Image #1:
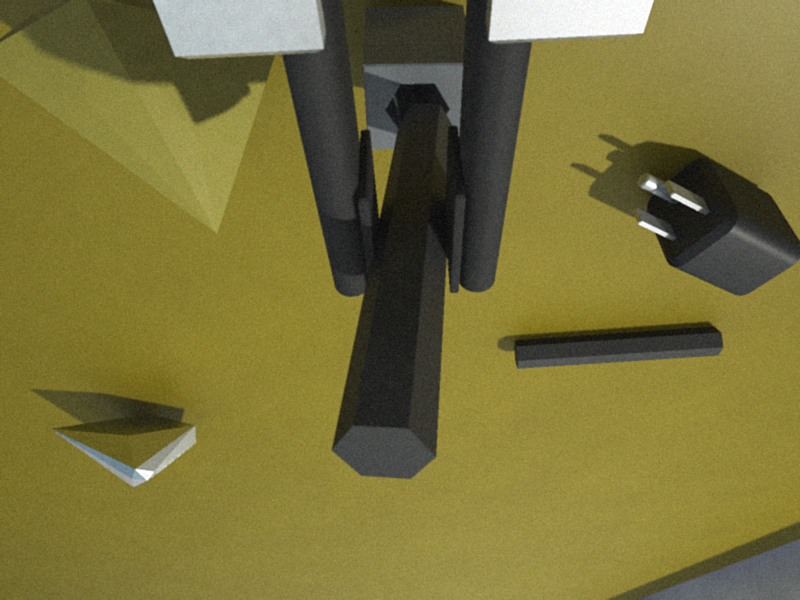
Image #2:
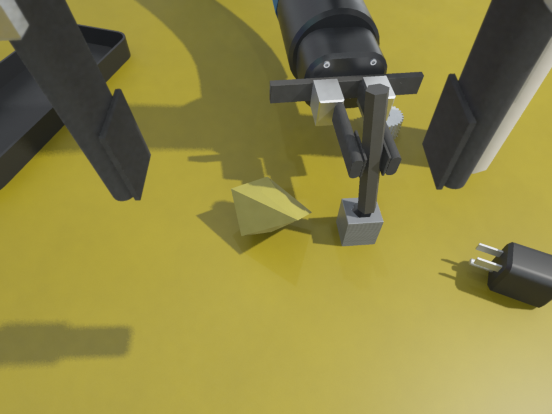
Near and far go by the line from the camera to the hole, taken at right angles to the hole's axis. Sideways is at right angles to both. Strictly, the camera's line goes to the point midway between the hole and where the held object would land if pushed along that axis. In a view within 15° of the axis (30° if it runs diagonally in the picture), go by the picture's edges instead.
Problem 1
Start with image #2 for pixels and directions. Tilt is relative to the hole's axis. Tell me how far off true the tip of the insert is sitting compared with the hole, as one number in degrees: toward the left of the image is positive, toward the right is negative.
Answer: -9°

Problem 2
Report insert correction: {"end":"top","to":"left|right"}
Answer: {"end":"top","to":"right"}

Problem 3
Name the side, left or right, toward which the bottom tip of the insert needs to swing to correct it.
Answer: left

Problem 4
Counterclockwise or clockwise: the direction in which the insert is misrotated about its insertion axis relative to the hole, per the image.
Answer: counterclockwise

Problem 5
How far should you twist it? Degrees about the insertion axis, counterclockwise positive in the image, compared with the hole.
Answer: -2

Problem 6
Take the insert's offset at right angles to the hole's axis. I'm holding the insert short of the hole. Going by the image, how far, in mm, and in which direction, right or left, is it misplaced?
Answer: 2.7 mm, right

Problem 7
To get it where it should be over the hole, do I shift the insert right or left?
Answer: left

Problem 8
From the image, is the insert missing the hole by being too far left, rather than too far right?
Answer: No

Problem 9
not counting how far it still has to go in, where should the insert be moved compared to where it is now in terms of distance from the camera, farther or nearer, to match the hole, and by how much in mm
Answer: farther, 0.8 mm

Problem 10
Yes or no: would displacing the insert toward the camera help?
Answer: No

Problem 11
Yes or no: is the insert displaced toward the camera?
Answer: Yes

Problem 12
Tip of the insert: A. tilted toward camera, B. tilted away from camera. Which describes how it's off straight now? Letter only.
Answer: A

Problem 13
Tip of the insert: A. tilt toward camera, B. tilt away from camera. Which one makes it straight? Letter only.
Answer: B
